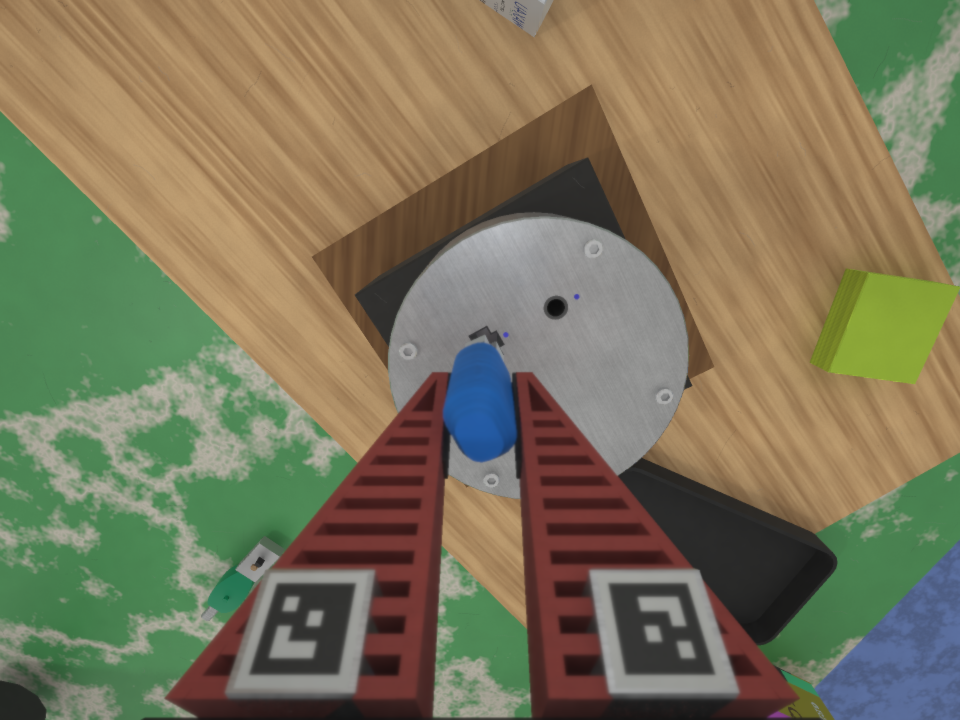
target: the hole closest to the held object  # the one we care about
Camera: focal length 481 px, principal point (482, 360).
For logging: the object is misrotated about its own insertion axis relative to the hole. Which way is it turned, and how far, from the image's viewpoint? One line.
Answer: clockwise 3.8 degrees

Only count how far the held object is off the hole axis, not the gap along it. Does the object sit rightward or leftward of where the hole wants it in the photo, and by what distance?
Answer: Leftward, 0.9 mm

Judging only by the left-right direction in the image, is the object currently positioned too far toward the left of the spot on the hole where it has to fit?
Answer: Yes

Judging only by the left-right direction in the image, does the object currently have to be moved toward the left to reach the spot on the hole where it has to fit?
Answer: No

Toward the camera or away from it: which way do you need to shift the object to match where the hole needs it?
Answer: Away

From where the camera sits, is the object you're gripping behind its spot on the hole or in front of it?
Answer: In front
